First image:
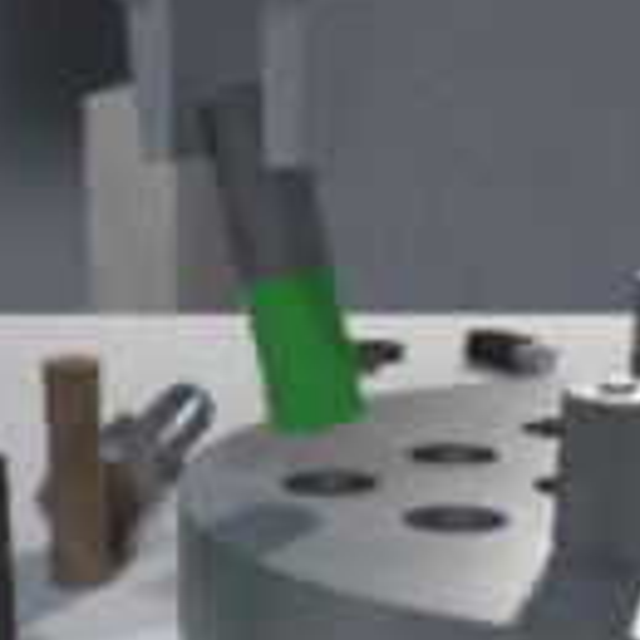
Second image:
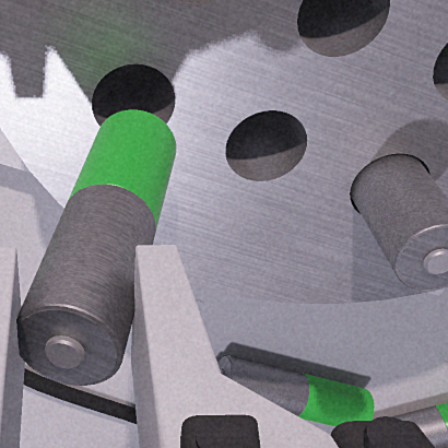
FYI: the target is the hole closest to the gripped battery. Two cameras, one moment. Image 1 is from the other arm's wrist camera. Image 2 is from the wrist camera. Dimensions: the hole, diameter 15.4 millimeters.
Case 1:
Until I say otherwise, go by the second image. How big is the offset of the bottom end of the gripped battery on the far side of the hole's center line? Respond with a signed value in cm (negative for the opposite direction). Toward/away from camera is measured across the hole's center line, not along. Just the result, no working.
0.32
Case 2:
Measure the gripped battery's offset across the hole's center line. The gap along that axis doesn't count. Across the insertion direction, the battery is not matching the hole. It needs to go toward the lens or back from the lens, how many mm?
Toward the lens, 3.2 mm.
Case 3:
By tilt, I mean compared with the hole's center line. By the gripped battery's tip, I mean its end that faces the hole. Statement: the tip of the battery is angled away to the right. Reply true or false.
true
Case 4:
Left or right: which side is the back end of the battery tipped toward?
Left
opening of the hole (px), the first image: [330, 483]
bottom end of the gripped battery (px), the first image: [320, 425]
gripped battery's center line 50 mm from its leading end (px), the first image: [245, 93]
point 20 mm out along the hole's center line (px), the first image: [332, 356]
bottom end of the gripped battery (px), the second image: [136, 145]
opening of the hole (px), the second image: [133, 103]
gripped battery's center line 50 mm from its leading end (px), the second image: [65, 348]
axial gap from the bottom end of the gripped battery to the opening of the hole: 0.99 cm
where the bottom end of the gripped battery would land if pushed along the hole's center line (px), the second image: [132, 119]
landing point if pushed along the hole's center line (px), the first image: [319, 488]
